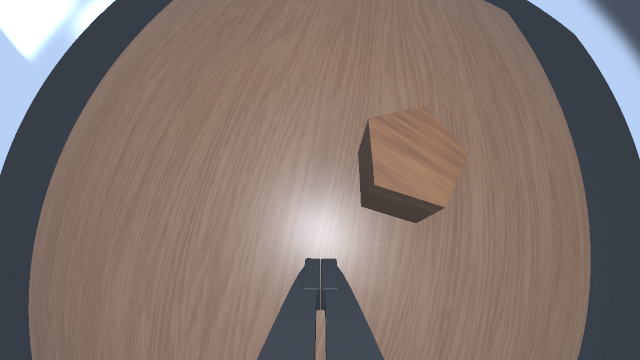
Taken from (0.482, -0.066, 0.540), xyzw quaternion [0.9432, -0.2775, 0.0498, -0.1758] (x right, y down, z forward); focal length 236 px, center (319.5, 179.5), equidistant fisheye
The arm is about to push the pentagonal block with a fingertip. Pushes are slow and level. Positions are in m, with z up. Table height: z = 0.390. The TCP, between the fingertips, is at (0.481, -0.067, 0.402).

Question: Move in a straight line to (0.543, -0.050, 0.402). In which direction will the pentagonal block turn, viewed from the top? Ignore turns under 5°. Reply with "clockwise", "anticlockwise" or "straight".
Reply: straight
